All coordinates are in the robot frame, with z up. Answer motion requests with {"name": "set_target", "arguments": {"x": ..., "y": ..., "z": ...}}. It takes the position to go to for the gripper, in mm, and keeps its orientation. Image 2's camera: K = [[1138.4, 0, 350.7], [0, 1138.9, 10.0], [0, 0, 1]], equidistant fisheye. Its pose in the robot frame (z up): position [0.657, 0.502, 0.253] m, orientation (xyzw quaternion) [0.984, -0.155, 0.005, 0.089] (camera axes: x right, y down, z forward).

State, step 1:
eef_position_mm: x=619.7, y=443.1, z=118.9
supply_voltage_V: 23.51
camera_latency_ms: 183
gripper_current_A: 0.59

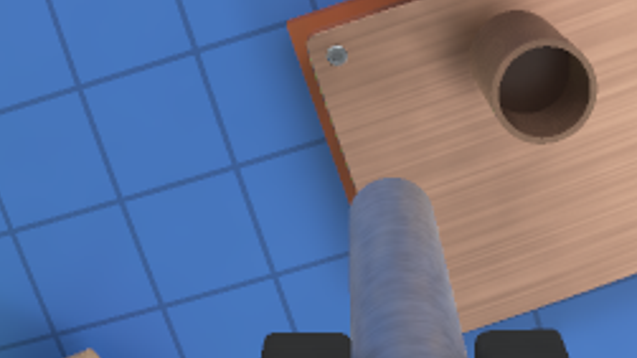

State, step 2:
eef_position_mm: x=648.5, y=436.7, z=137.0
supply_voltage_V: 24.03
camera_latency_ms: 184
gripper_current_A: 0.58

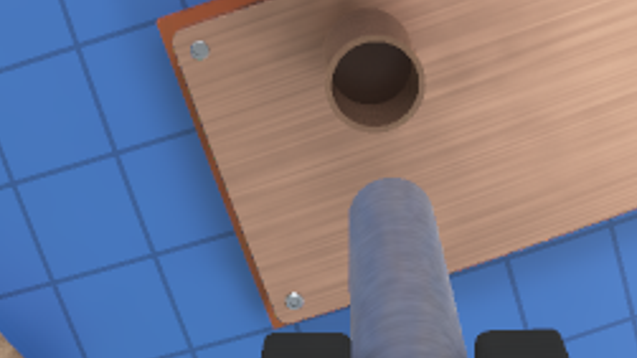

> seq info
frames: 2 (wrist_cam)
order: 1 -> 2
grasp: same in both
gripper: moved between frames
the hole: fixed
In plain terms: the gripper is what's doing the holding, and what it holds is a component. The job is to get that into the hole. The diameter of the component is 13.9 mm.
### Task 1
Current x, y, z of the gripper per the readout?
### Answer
x=648.5, y=436.7, z=137.0

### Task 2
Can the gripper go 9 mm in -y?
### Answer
{"name": "set_target", "arguments": {"x": 648.5, "y": 427.7, "z": 137.0}}

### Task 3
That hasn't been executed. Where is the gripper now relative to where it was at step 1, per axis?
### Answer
x=28.8, y=-6.4, z=18.1
